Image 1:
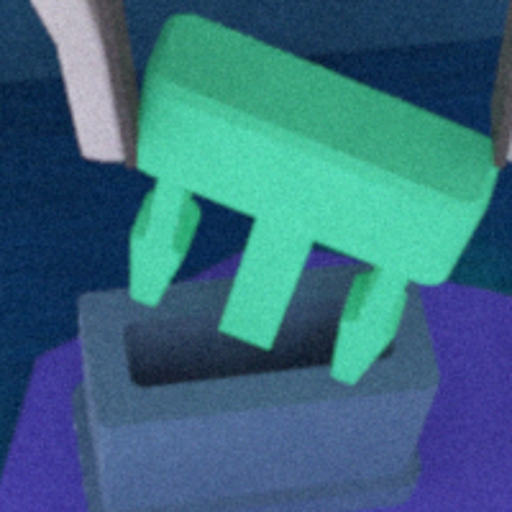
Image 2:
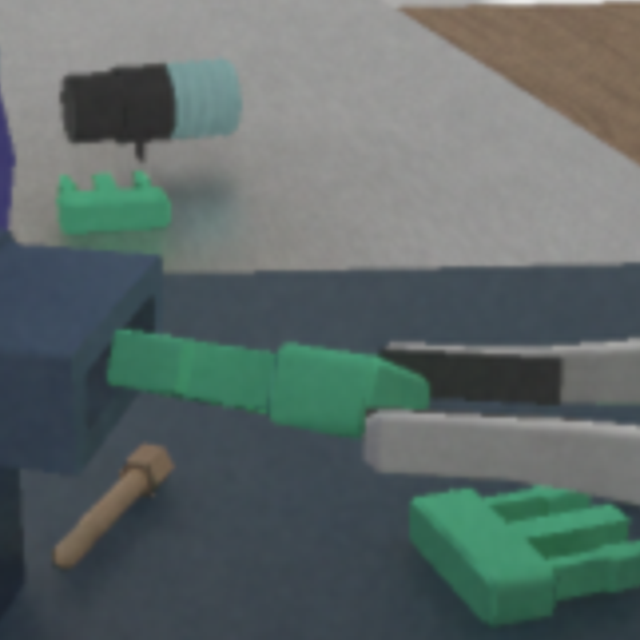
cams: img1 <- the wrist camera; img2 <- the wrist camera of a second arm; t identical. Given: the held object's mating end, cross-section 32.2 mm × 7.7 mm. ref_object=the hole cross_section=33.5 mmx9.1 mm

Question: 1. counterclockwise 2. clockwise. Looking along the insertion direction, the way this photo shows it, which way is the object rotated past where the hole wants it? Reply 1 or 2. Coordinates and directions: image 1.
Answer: 2

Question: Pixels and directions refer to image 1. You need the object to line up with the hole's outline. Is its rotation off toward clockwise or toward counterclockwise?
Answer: It's off toward clockwise.

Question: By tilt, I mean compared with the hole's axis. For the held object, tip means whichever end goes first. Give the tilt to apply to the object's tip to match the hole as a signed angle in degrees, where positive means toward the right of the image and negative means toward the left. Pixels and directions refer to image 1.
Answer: +7°

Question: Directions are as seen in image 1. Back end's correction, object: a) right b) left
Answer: b

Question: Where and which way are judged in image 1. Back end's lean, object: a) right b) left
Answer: a

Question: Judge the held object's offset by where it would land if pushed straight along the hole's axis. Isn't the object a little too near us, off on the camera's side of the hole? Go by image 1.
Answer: No

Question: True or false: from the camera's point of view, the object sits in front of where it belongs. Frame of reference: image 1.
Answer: False

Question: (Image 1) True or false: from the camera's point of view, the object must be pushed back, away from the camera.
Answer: False

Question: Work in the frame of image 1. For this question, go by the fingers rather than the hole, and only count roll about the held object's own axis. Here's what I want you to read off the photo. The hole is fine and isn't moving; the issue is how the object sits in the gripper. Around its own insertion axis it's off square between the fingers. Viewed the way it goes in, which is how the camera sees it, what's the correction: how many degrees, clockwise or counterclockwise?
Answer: 17 degrees counterclockwise

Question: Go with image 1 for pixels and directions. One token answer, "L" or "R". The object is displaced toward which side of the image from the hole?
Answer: L

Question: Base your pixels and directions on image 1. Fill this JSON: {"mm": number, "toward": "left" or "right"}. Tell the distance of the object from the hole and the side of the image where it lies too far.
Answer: {"mm": 1.3, "toward": "left"}

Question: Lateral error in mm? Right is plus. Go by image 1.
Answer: -1.3 mm

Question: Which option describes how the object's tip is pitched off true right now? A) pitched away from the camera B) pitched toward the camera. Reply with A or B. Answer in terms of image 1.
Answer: B

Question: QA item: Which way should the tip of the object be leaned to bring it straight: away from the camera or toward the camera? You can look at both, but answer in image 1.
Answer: The tip should be leaned 2° away from the camera.
